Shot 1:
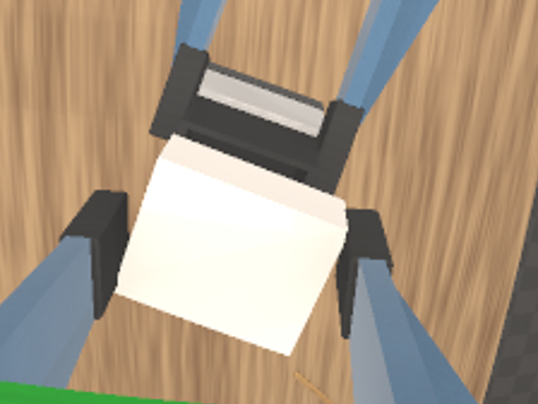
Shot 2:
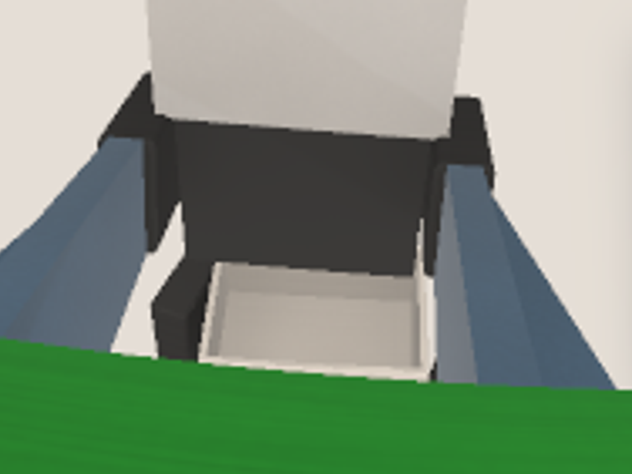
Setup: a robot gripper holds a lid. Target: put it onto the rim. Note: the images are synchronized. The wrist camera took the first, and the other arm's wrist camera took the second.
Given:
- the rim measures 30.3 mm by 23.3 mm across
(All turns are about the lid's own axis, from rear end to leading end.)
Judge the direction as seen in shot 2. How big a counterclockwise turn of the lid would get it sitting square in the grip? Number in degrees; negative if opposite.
-18

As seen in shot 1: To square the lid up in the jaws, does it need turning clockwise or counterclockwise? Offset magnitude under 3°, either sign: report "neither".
counterclockwise

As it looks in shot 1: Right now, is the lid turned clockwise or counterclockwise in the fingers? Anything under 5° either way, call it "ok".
clockwise

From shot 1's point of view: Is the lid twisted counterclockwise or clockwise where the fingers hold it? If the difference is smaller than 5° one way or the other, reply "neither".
clockwise
